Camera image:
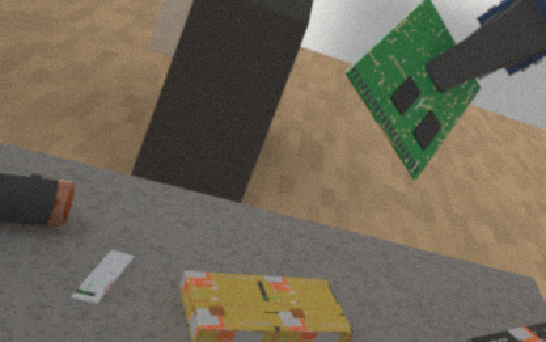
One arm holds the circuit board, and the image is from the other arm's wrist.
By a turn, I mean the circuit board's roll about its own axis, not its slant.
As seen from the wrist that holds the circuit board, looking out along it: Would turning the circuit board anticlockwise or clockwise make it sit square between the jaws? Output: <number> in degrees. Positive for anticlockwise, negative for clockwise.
-10
